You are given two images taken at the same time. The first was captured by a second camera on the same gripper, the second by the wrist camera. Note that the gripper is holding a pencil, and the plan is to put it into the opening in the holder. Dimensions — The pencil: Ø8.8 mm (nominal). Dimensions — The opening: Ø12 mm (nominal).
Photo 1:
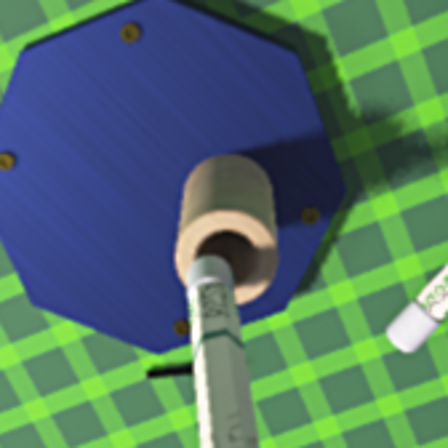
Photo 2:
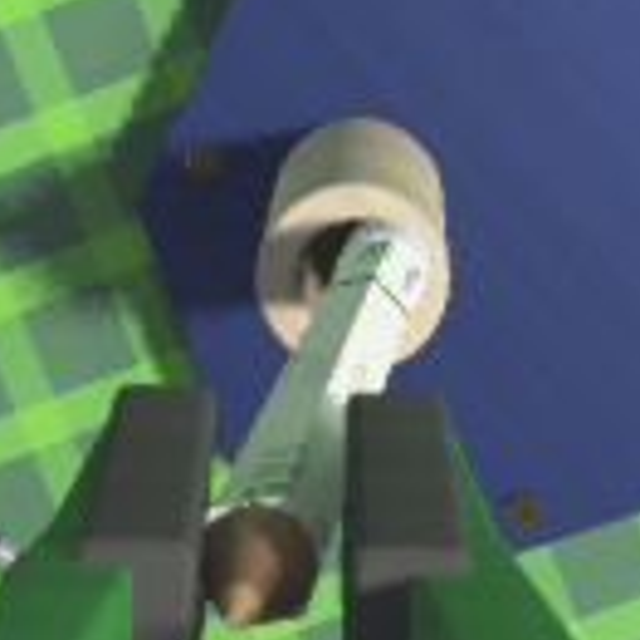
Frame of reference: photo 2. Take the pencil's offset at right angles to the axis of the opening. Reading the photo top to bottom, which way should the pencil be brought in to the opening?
Toward the bottom
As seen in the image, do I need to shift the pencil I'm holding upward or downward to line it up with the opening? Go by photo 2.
downward
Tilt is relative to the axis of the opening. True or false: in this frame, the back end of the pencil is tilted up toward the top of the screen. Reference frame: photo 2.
True
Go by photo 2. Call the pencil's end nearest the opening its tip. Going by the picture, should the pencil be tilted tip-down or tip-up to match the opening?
tip-up
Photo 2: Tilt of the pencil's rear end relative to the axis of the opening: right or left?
left
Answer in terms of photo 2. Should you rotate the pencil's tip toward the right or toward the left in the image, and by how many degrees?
Toward the left, 4°
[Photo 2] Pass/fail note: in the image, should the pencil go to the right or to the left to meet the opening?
To the left
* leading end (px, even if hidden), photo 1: x=209, y=274
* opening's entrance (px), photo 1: x=227, y=259
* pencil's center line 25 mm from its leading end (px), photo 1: x=216, y=333
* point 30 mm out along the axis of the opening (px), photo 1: x=226, y=322
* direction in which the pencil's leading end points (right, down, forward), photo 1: [0.00, -0.46, 0.89]
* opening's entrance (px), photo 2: x=352, y=280
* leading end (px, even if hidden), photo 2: x=386, y=259
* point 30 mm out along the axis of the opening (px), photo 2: x=345, y=358
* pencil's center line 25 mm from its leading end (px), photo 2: x=366, y=307
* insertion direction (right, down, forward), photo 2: [0.03, -0.14, 0.99]
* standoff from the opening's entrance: 1.4 mm
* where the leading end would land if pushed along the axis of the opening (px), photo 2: x=386, y=256
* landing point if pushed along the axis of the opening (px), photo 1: x=209, y=271
